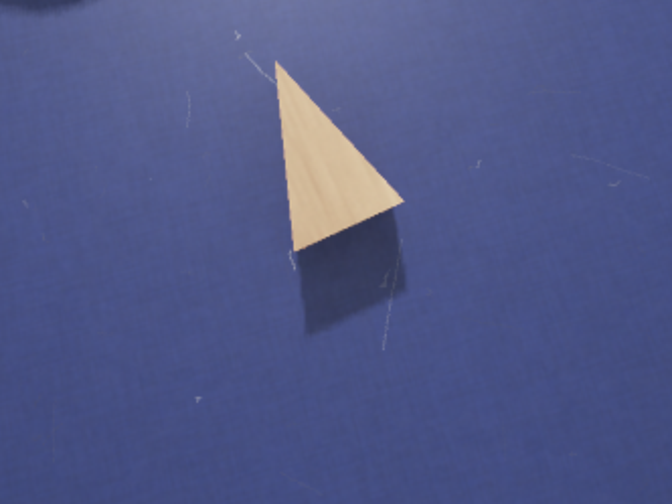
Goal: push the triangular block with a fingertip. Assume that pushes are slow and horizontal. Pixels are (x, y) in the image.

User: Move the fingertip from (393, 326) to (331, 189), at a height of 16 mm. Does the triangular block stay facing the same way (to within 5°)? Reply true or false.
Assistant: true
